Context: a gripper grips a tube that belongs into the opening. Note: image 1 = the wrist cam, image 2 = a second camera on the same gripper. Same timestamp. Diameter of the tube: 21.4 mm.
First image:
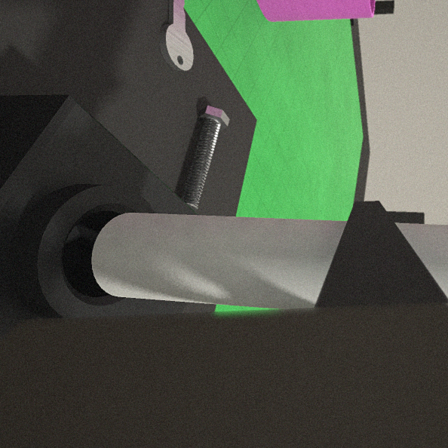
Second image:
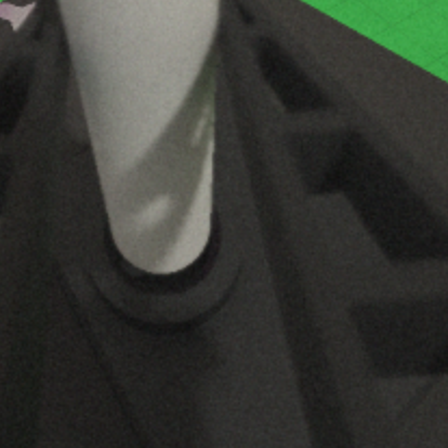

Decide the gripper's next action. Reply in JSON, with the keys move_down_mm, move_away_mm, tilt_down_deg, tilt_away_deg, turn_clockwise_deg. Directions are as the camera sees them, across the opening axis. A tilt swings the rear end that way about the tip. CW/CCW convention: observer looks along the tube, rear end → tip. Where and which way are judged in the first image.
{"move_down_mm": 0.2, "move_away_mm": 0.1, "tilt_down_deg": 0, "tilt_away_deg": 0, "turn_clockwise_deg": 0}
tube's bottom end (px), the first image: (130, 254)
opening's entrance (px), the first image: (113, 253)
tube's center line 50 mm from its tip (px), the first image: (321, 265)
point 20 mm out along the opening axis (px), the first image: (184, 258)
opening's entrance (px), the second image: (162, 229)
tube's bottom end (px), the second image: (160, 218)
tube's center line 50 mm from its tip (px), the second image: (146, 73)
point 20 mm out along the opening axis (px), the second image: (158, 184)
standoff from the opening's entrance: 5.2 mm
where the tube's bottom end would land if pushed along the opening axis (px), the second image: (161, 229)
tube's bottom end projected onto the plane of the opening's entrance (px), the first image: (112, 253)
